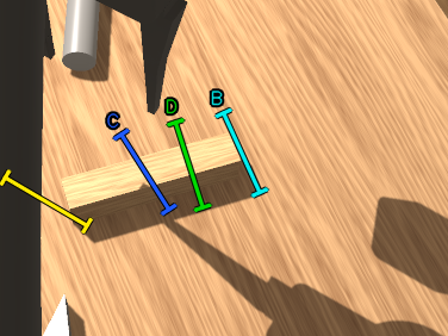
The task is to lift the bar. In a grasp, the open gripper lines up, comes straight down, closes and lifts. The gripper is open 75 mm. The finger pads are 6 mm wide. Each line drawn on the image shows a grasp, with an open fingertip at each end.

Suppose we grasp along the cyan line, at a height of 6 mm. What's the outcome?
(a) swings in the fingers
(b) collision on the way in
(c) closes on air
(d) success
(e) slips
c
